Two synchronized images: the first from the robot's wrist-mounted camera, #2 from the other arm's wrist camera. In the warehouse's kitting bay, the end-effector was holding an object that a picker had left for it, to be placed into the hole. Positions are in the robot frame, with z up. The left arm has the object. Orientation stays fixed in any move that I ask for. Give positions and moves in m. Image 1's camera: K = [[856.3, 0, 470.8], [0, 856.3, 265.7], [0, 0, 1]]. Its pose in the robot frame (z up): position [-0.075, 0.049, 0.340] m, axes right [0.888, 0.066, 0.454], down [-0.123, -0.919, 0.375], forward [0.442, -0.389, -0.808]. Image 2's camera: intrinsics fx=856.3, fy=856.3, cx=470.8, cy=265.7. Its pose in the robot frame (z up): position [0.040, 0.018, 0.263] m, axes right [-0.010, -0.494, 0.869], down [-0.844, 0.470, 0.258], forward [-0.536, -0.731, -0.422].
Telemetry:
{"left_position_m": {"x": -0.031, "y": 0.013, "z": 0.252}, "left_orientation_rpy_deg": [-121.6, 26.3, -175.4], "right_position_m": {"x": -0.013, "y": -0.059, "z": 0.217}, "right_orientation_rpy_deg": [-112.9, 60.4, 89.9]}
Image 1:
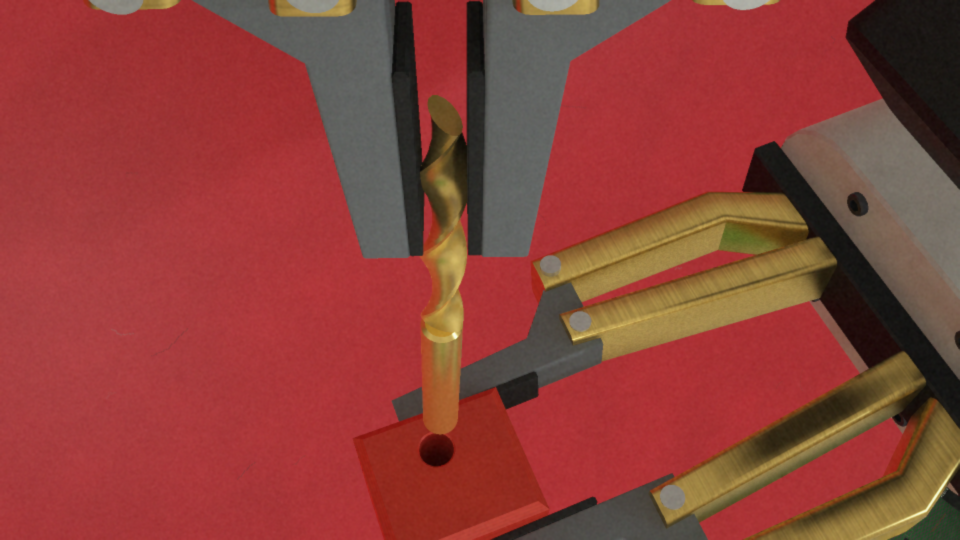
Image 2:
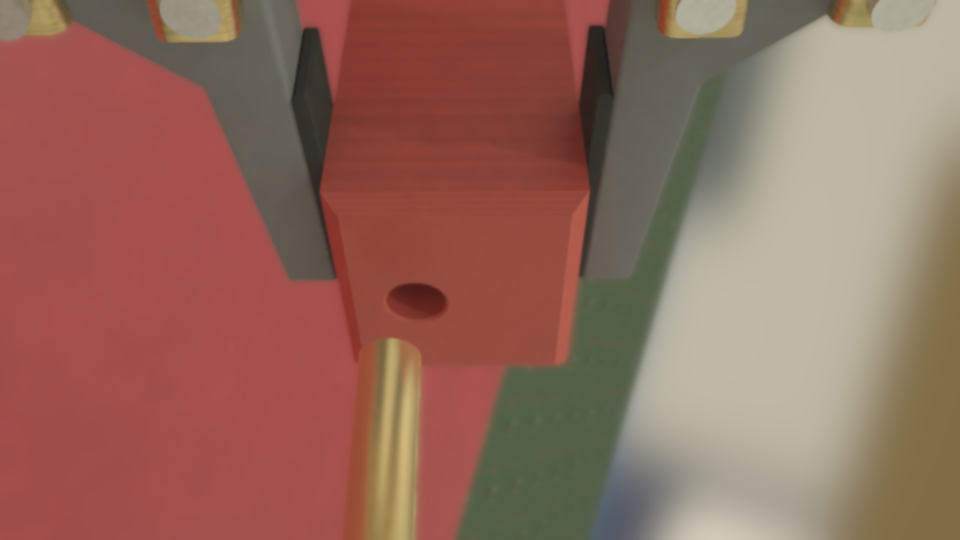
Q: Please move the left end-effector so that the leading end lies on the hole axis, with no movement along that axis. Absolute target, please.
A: {"x": -0.033, "y": 0.011, "z": 0.254}
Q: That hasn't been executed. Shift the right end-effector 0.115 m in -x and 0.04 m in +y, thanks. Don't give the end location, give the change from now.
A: {"x": -0.115, "y": 0.040, "z": 0.000}
